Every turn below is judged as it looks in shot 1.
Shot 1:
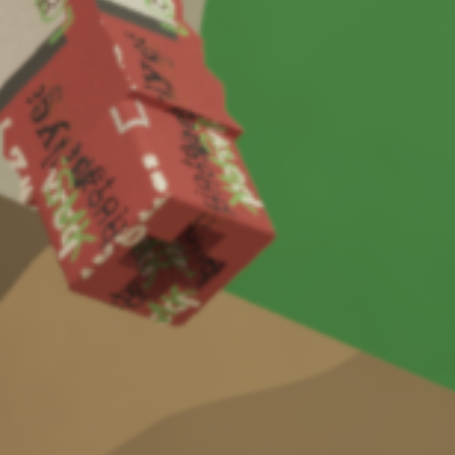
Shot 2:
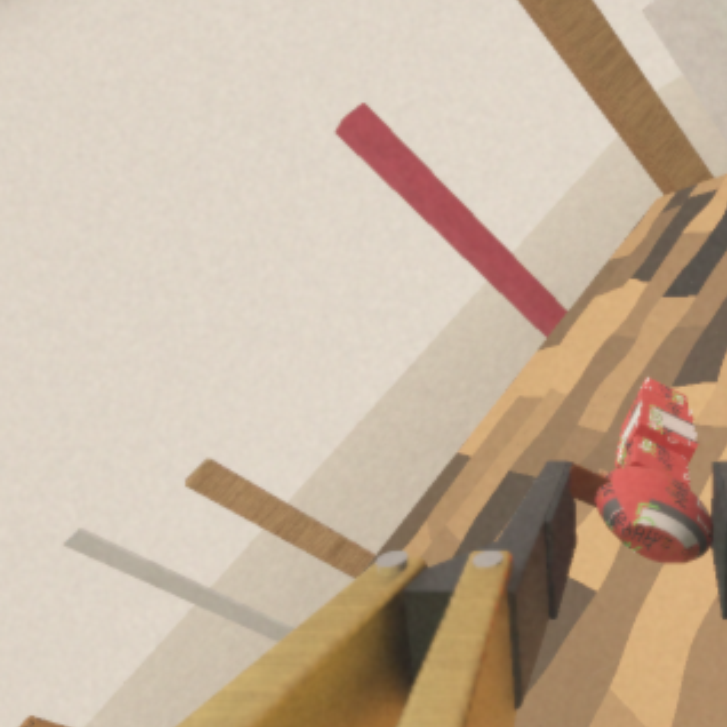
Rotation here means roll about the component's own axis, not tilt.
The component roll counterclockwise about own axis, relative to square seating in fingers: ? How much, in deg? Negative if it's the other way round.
26.4
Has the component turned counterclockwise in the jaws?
Yes
